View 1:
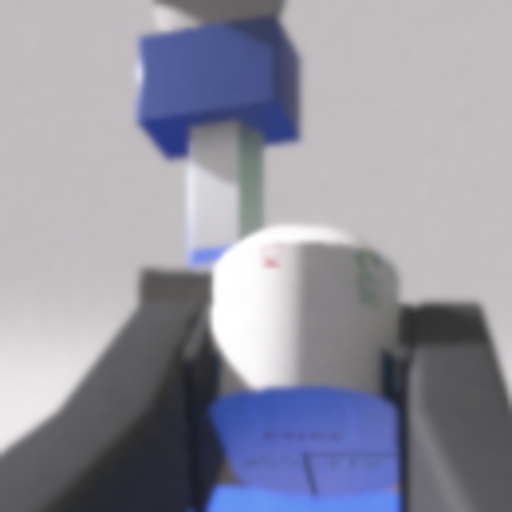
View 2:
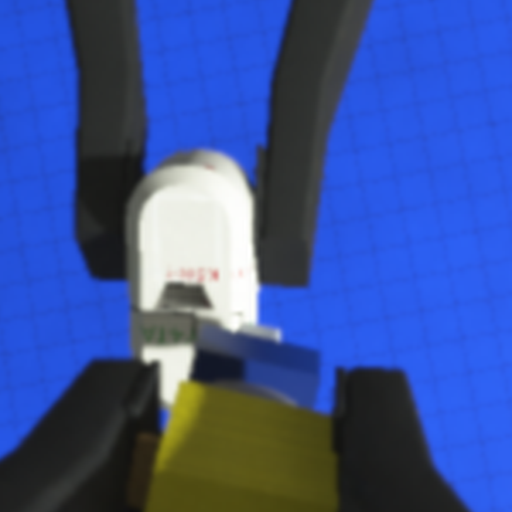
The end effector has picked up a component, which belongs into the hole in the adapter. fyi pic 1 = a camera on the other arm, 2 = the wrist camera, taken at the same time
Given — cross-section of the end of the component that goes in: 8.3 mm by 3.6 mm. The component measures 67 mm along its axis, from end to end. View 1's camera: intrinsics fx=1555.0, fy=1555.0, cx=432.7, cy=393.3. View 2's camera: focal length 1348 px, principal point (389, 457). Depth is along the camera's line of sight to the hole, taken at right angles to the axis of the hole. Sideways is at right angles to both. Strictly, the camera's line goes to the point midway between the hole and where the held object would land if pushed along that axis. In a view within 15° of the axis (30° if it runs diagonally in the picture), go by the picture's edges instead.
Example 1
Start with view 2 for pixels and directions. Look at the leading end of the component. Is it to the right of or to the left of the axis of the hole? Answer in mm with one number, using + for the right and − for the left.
+11.5
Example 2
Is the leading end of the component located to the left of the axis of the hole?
no
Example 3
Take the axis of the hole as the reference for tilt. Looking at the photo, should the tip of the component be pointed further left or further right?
It should be pointed further right.
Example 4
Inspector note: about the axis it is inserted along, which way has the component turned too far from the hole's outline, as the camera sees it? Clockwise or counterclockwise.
clockwise
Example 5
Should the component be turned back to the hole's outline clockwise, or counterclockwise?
counterclockwise
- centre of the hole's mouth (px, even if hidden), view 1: (320, 294)
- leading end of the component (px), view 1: (219, 254)
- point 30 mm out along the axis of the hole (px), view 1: (327, 35)
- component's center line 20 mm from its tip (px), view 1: (220, 86)
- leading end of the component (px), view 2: (257, 336)
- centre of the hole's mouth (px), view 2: (183, 295)
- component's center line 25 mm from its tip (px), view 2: (250, 398)
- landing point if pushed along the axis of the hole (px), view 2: (261, 324)
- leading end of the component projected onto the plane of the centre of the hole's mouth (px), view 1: (217, 308)
